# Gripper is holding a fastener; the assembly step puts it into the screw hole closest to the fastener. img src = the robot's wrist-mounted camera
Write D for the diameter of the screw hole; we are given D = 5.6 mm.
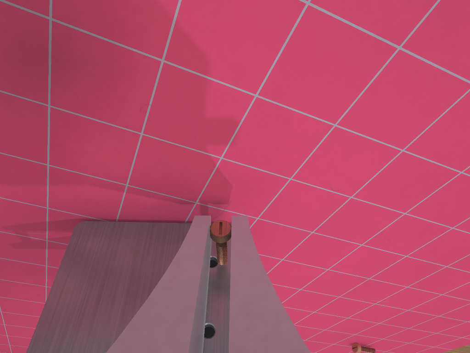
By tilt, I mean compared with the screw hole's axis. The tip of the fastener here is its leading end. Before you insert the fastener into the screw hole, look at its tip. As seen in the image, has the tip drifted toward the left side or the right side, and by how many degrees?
The right side, 2.0 degrees
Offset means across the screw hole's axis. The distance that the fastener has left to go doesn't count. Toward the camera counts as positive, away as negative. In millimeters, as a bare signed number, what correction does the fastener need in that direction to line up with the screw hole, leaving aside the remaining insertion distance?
-1.8
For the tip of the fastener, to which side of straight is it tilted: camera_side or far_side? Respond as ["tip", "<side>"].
["tip", "camera_side"]
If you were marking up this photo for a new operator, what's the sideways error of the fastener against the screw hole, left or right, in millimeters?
Right, 5.0 mm
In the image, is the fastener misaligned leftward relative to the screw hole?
No
